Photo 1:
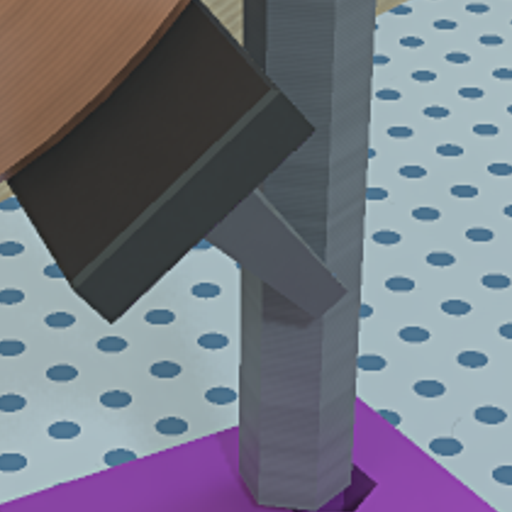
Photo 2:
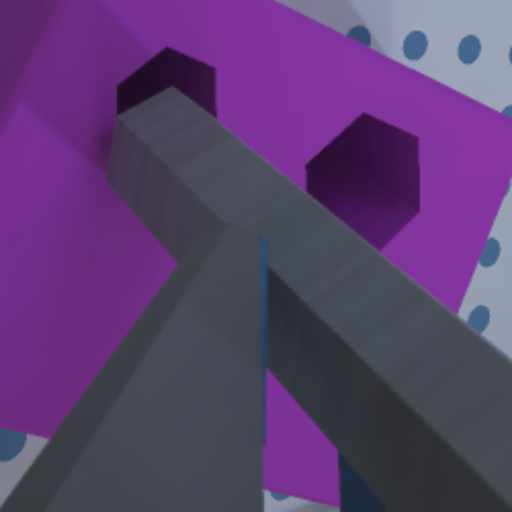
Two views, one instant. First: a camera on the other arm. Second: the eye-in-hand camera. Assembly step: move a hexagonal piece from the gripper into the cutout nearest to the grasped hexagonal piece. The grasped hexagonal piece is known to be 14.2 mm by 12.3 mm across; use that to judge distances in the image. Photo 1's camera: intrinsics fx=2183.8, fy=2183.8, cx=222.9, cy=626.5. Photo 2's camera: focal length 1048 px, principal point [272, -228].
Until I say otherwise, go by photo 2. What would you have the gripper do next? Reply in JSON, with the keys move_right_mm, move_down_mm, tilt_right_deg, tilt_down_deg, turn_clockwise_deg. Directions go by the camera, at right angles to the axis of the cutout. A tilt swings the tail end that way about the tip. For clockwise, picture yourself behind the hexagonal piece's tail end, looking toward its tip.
{"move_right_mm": 1.9, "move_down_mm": -3.6, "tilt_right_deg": -1, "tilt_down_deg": -3, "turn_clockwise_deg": -12}
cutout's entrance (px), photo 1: [320, 484]
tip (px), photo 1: [294, 477]
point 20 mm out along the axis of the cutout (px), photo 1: [326, 348]
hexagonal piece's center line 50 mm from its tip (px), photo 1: [305, 116]
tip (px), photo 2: [160, 147]
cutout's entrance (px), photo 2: [168, 107]
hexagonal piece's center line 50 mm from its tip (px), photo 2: [432, 409]
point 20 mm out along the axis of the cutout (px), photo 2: [244, 167]
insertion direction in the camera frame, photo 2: [-0.47, -0.02, 0.88]
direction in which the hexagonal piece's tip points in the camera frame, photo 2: [-0.49, -0.07, 0.87]
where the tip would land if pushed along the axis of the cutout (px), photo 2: [152, 140]
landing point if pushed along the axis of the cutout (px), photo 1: [293, 494]
